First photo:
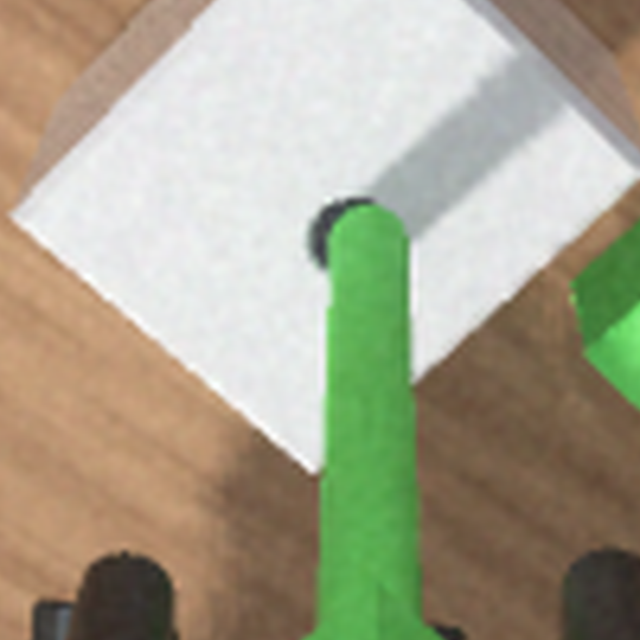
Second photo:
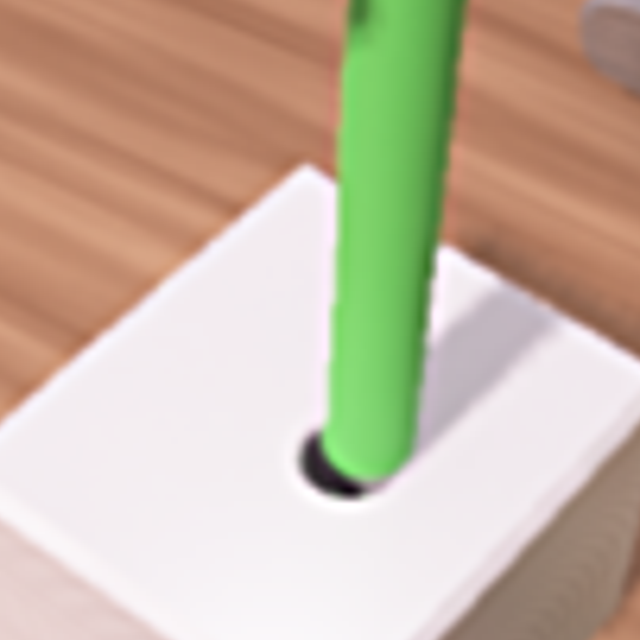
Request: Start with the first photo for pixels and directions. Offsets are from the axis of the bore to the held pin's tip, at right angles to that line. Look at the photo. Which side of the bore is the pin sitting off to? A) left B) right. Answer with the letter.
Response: B
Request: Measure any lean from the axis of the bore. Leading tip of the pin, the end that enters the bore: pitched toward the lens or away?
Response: Toward the lens
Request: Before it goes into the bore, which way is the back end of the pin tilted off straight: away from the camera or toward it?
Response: The back end is tilted 4° away from the camera.
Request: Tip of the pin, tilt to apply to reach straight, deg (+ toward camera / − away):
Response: -4°
